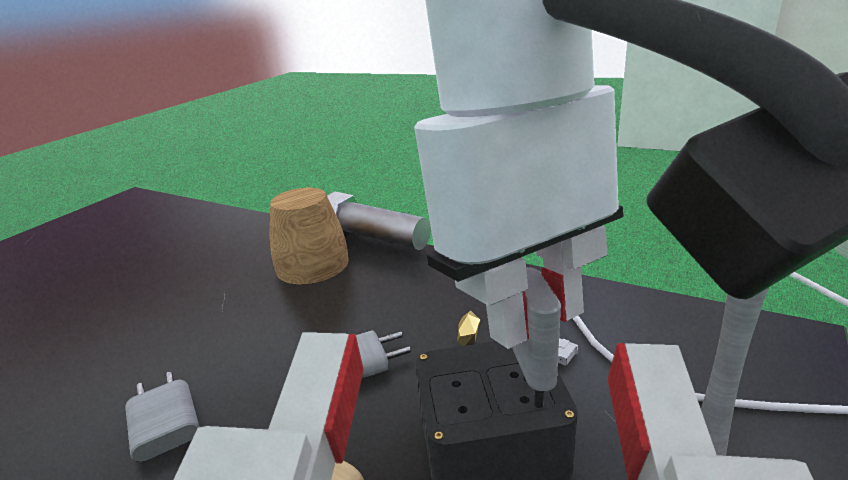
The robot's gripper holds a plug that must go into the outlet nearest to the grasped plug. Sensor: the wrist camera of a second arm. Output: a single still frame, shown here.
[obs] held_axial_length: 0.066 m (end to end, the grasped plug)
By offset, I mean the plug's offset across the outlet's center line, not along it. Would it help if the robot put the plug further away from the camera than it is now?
Yes
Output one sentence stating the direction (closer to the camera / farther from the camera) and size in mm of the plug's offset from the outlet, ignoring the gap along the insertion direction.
The plug is 4.0 mm closer to the camera.
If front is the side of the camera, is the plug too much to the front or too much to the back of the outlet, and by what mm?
Too much to the front, 4.0 mm.
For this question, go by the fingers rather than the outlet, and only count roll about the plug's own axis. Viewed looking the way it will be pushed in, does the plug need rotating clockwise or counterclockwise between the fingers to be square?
counterclockwise
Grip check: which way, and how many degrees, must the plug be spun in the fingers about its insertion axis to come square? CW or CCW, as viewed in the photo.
CCW 22°
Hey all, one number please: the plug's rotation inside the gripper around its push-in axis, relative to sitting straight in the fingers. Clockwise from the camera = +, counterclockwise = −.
22°
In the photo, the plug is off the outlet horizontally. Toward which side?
The right side
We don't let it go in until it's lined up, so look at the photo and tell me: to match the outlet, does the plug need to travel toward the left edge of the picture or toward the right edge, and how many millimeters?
Toward the left edge, 7.2 mm
